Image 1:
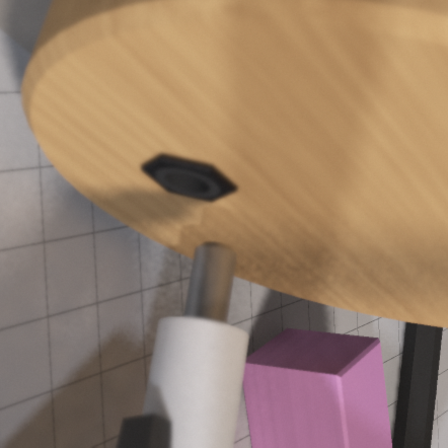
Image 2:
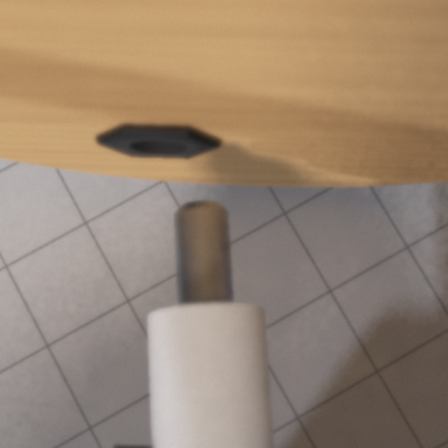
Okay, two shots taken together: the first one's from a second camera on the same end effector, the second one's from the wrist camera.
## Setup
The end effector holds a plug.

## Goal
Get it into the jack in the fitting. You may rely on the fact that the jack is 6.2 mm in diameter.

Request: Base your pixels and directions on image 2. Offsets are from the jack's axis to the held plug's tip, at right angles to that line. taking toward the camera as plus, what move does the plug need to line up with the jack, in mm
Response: -4.1 mm
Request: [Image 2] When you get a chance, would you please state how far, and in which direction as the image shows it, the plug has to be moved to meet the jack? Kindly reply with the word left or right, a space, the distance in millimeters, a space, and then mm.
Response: left 4.6 mm
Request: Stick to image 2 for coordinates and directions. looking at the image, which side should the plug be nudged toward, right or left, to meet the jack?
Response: left
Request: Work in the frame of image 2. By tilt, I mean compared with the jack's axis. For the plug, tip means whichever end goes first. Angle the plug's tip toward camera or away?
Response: toward
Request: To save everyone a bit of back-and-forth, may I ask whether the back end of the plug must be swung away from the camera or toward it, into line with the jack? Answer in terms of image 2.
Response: Away
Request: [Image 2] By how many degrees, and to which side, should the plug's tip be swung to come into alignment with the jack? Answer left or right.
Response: 5 degrees, right
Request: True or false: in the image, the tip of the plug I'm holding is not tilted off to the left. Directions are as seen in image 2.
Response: False
